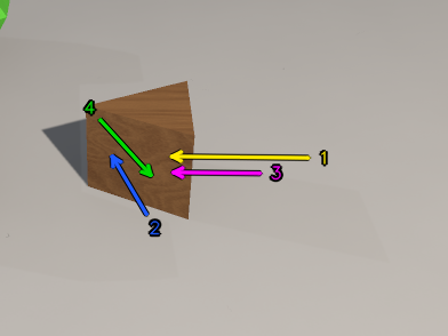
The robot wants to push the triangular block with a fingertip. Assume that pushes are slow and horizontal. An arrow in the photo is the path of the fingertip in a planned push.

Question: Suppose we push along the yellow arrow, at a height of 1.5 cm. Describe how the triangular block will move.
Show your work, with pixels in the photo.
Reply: The push goes from (308, 157) to (172, 156).
In the photo, it goes mostly left.
The center of mass is at (153, 148). Projected to the push's height, it's at (153, 155).
The push's line passes through the center of mass.
Pushing left, through the center of mass, slides it with almost no turn.
Answer: It slides along with almost no turn.
